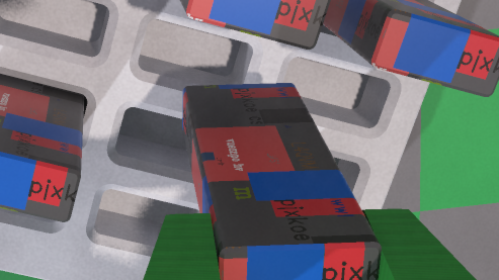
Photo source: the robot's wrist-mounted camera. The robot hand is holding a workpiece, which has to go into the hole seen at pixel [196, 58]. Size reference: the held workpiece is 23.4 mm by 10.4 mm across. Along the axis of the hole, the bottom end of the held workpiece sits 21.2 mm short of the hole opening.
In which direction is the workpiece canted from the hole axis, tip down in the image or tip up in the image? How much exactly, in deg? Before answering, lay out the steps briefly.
Tip at (238, 107)
50 mm back along its center line: (276, 212)
If it were straight, that would be at (279, 186)
The difference has a component of 26.7 px down in the image
At about 5.8 px/mm, that's 26.7 / 5.8 = 4.6 mm
Its tail end leans asin(4.6 / 50) = 5° that way, so its tip points up in the image
Answer: 5° up

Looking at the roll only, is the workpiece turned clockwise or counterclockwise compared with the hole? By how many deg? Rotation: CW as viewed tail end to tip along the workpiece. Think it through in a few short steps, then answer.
Across its tip, its midline runs from (185, 109) to (291, 105)
Matched to the hole, that would run from (187, 94) to (288, 119)
So it's rolled about 16° counterclockwise
Answer: 16° counterclockwise

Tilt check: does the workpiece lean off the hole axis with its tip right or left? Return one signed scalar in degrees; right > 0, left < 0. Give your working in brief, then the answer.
Tip at (238, 107)
50 mm back along its center line: (276, 212)
If it were straight, that would be at (279, 186)
The difference has a component of 1.5 px left
At about 6.11 px/mm, that's 1.5 / 6.11 = 0.2 mm
Its tail end leans asin(0.2 / 50) = 0° that way
Answer: 0

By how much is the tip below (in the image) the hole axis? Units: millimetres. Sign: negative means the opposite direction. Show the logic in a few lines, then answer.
Tip at (238, 107), hole at (196, 58)
Gap along the axis ≈ 21.2 mm
Pushed straight in, it lands at (225, 83)
Its miss has a component of 25.3 px down in the image
Scale that way ≈ 4.38 px/mm
Offset = 25.3 / 4.38 = 5.8 mm
Answer: +5.8

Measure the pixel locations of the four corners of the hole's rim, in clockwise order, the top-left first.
(150, 18), (256, 46), (241, 97), (136, 70)

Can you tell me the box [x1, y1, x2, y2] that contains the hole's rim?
[136, 18, 256, 97]

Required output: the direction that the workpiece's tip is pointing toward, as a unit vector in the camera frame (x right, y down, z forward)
[-0.05, -0.48, 0.88]

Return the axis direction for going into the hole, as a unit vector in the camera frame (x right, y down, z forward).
[-0.05, -0.40, 0.92]
